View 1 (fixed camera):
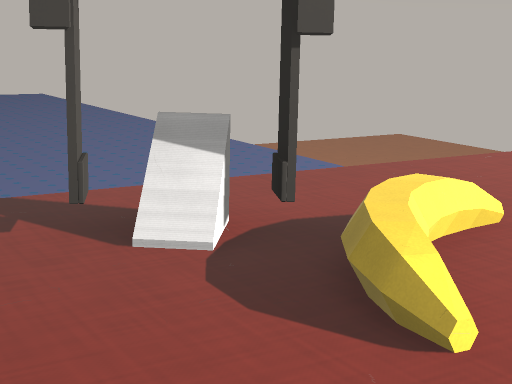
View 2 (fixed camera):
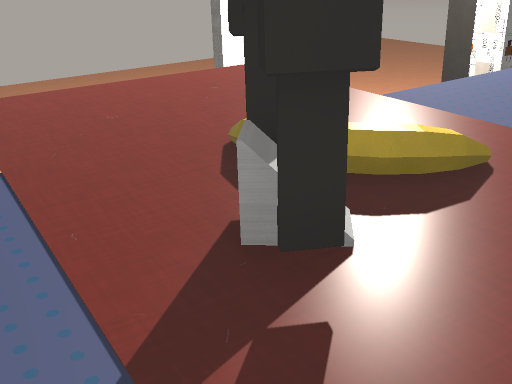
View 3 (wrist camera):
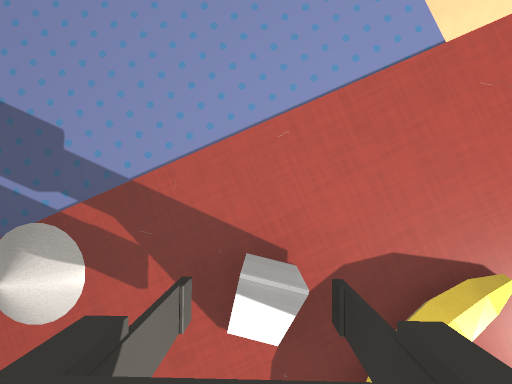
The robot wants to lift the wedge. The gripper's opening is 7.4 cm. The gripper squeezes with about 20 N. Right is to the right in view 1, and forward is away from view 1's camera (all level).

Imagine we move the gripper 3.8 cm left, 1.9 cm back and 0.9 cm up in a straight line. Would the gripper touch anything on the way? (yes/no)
yes
